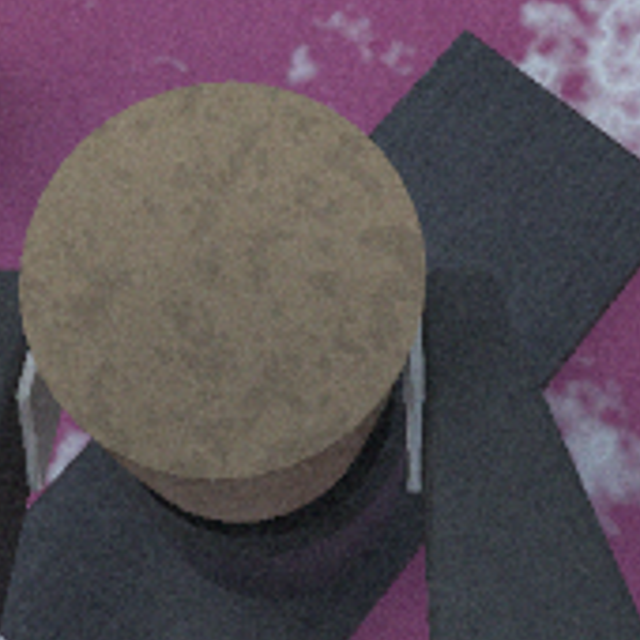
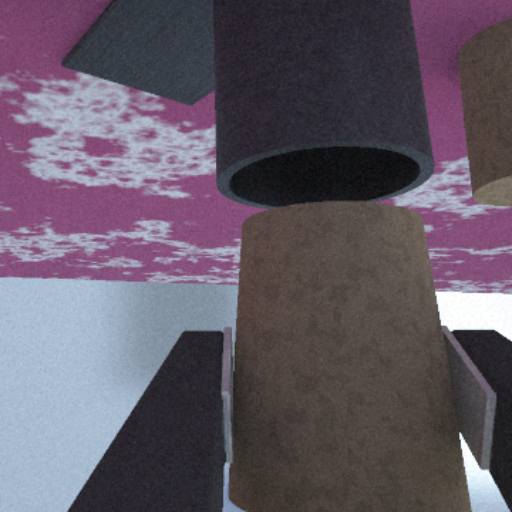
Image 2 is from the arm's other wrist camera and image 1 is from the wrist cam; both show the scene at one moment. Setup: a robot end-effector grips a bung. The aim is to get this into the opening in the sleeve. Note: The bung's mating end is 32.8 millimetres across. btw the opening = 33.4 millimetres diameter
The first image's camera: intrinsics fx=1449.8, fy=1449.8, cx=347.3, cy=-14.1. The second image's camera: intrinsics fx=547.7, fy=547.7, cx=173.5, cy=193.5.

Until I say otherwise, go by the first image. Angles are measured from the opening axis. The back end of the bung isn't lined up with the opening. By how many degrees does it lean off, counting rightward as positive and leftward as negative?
+2°
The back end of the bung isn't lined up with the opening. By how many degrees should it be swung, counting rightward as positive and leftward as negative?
-2°
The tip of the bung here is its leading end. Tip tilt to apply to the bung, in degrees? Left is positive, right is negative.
-2°
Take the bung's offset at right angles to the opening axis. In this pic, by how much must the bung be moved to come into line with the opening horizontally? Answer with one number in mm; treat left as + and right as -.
-0.6 mm
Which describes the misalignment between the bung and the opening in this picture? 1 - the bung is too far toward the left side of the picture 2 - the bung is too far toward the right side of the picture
1
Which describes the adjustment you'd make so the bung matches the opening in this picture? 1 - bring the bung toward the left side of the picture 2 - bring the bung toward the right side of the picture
2
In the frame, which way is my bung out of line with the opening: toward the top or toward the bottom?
bottom
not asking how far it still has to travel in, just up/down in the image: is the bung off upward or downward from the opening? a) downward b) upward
a
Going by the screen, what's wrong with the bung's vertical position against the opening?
It's low
